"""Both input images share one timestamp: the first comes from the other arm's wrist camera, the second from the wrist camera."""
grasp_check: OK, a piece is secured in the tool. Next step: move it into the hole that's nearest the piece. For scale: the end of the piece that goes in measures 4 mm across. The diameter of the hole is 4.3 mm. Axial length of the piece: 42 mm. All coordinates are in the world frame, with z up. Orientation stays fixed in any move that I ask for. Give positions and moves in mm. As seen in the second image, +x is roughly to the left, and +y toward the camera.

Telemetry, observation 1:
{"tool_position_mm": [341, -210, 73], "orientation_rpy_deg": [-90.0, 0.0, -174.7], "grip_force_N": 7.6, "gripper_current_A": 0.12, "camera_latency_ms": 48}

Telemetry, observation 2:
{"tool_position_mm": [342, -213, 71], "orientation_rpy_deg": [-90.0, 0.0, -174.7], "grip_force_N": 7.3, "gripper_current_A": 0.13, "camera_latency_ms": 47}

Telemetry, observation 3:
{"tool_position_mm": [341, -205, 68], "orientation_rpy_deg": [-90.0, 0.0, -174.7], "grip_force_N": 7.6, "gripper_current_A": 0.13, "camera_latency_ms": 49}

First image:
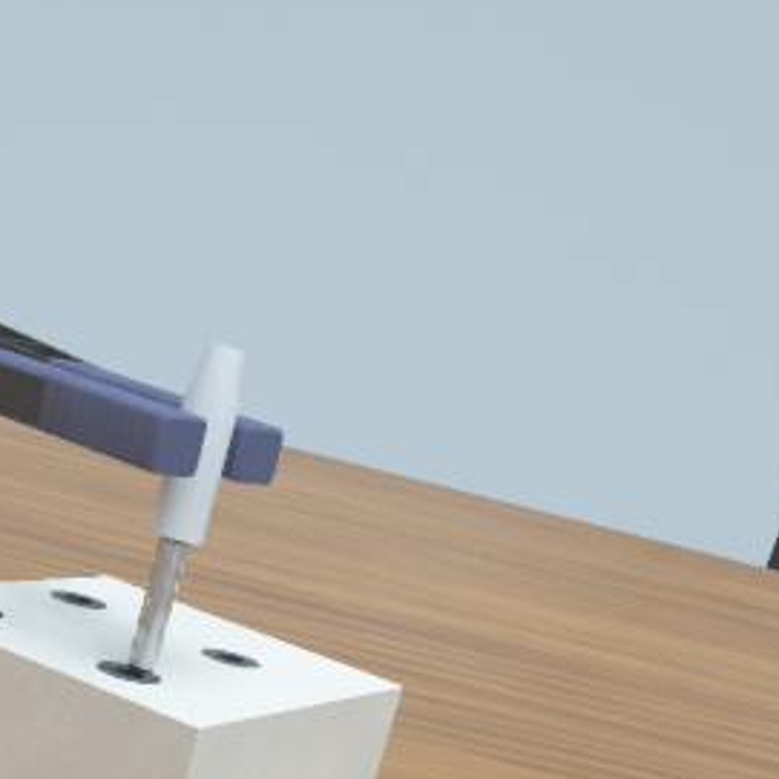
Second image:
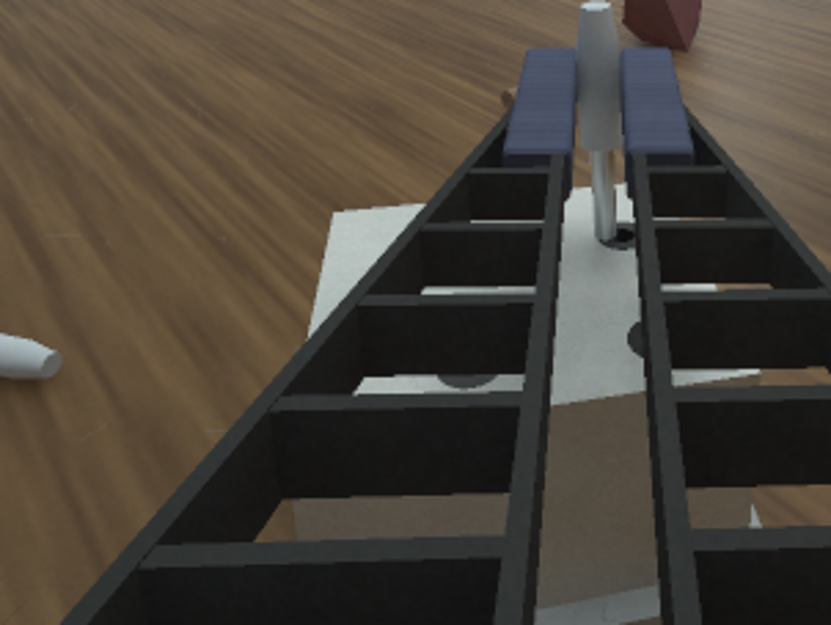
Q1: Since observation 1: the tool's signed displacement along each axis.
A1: [0, 5, -5]
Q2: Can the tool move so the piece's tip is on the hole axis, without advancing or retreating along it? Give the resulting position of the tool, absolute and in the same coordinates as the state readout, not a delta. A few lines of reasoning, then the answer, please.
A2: Now at [341, -205, 68]
Move by [-3, -1, 0]
x: 341 - 3 = 338
y: -205 - 1 = -206
z: 68 + 0 = 68
=> [338, -206, 68]
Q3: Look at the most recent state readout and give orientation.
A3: [-90.0, 0.0, -174.7]
